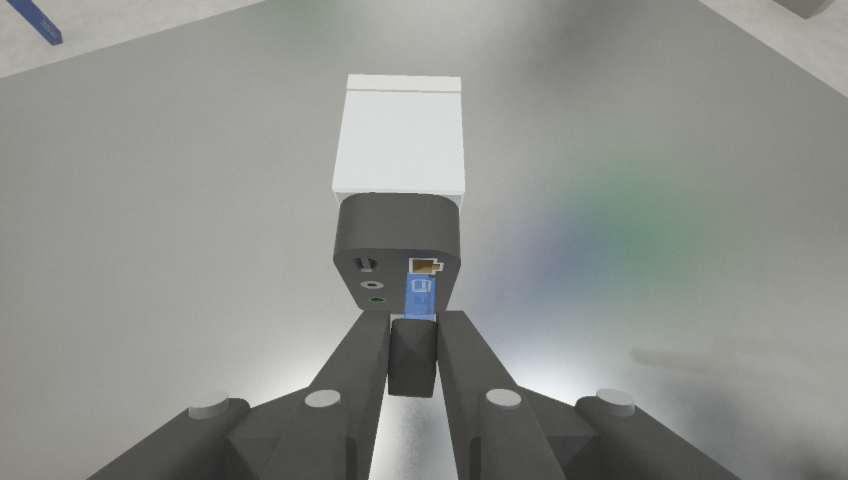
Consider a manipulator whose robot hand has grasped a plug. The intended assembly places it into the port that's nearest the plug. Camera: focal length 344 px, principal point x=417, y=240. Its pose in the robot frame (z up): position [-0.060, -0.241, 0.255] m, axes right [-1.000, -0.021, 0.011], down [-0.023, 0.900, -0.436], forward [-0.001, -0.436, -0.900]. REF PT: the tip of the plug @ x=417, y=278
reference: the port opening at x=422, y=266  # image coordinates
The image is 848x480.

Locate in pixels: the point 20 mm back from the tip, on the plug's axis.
x=413, y=342

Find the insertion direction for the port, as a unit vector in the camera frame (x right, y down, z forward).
[0.02, -0.90, 0.44]

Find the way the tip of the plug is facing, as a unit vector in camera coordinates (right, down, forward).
[0.06, -0.90, 0.44]

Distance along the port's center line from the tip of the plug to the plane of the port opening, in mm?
4.5 mm

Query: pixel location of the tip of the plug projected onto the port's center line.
x=422, y=279

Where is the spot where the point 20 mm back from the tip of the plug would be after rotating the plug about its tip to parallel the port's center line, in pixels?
x=416, y=342

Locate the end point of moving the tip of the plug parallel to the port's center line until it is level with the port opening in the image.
x=418, y=265

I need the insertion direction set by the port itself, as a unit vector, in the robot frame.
[0.00, -1.00, 0.00]

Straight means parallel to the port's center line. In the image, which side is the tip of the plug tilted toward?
Right

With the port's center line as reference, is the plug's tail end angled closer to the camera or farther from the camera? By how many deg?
0°

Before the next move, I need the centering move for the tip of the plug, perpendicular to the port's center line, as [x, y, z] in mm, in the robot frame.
[-1.5, 0.0, -0.6]

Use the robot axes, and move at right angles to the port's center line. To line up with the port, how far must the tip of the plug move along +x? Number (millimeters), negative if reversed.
-1.5
